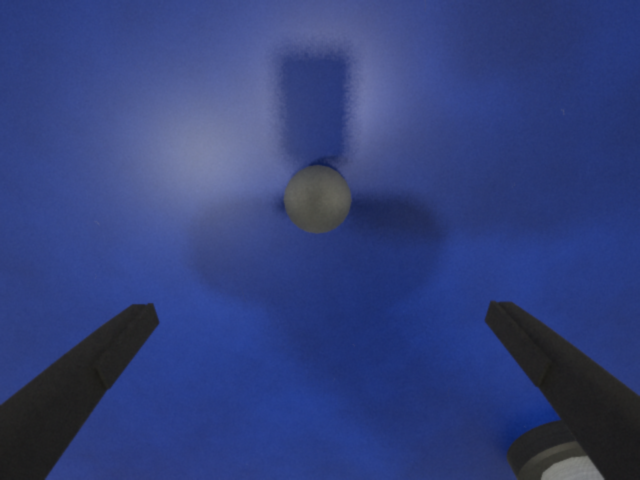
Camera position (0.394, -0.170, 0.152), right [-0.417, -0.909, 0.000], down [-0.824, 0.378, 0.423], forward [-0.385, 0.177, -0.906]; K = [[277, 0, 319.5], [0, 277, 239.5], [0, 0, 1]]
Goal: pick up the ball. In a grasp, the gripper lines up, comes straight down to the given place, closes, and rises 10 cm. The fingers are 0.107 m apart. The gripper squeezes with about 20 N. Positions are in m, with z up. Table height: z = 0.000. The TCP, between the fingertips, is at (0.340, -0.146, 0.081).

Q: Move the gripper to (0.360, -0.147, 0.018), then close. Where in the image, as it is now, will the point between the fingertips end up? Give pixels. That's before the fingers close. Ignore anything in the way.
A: (306, 200)

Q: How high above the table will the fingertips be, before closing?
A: 0.018 m

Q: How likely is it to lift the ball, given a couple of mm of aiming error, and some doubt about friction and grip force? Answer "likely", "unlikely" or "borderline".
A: likely

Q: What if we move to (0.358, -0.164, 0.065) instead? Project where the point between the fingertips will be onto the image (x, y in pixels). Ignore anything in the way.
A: (346, 225)

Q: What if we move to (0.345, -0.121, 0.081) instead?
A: (248, 325)

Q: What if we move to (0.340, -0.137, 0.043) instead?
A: (303, 262)

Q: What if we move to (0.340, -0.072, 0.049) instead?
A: (180, 319)
